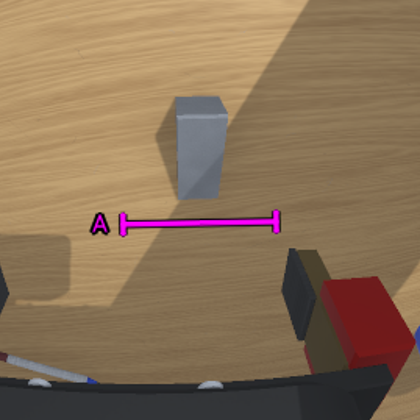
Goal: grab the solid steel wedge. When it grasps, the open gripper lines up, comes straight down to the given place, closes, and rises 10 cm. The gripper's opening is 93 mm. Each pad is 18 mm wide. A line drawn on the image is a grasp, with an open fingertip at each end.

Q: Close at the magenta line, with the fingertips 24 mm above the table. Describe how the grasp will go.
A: The fingers miss it, and close on air.
